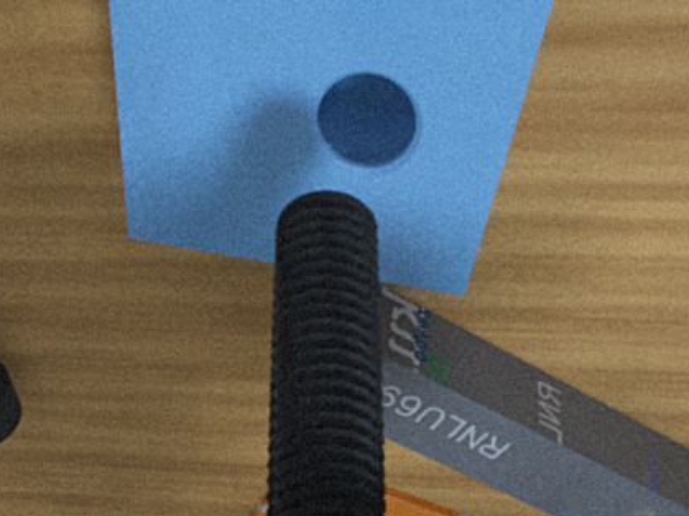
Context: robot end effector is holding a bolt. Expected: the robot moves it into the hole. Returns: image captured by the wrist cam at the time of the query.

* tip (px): (326, 228)
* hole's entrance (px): (365, 126)
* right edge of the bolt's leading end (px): (375, 233)
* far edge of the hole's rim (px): (357, 170)
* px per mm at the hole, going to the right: 9.0
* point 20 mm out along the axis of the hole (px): (346, 243)
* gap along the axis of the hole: 22.7 mm
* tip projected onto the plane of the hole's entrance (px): (351, 93)
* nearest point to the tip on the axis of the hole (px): (343, 261)
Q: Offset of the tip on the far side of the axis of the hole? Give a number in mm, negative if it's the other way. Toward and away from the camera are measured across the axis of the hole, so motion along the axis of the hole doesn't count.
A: -3.4
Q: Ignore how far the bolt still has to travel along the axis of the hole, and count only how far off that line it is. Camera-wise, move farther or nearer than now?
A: Farther
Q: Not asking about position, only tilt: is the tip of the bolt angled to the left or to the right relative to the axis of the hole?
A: left
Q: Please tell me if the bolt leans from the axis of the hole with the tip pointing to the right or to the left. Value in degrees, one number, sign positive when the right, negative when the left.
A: -8
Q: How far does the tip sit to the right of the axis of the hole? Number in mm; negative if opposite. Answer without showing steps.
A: -2.2
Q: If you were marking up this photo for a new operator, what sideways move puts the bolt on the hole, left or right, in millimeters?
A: Right, 2.2 mm
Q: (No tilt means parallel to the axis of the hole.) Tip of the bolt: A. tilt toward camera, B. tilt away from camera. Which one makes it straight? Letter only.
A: B
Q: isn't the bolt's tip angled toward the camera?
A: yes
